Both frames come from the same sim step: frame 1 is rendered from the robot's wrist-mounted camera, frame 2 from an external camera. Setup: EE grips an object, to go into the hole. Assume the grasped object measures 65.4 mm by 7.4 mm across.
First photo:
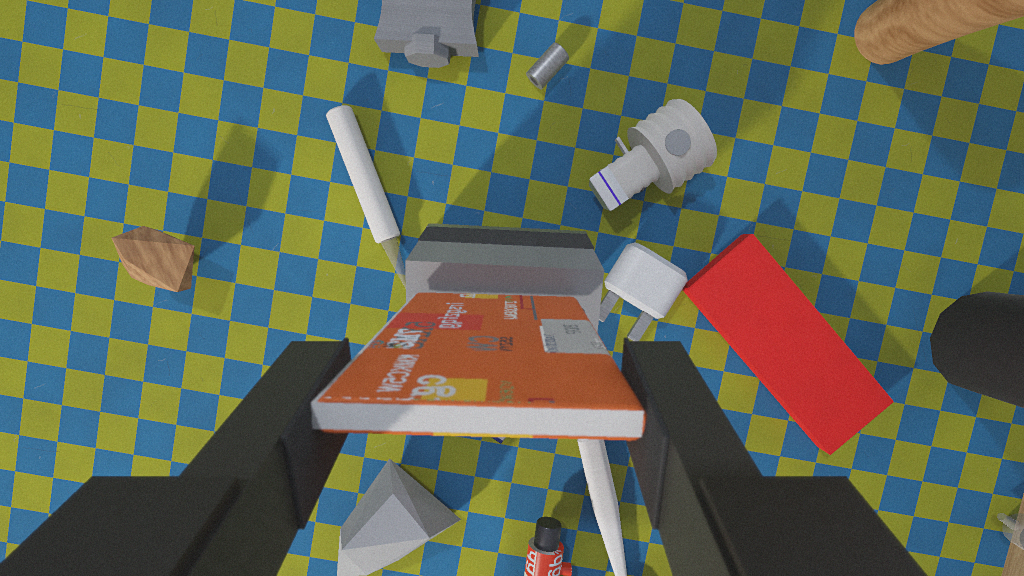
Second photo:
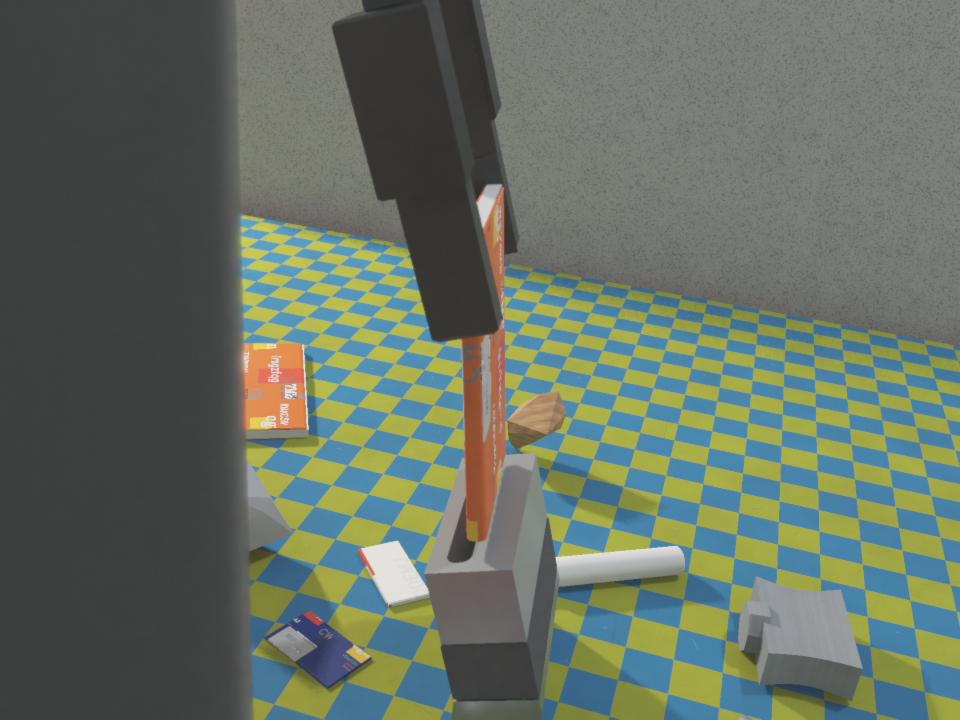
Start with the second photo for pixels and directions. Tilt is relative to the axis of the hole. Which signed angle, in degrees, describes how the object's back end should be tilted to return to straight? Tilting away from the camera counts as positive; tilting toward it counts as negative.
+2.3°
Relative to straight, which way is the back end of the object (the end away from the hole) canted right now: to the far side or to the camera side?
Camera side
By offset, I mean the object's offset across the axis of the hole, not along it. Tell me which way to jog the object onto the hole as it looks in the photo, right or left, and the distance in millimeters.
Left, 6.9 millimeters
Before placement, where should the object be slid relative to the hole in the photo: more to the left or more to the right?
It should be slid more to the left.
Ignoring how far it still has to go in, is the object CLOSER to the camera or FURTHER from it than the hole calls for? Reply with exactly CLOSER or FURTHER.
FURTHER
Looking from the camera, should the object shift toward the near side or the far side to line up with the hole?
Near side
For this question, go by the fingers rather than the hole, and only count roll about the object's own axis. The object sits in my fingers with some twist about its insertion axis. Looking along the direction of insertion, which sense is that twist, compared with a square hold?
Clockwise
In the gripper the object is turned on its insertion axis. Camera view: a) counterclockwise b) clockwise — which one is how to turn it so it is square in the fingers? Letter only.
a
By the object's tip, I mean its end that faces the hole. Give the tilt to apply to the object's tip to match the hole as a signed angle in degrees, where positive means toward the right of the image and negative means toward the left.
+8.8°
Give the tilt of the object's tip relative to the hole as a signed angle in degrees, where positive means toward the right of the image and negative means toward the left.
-8.8°
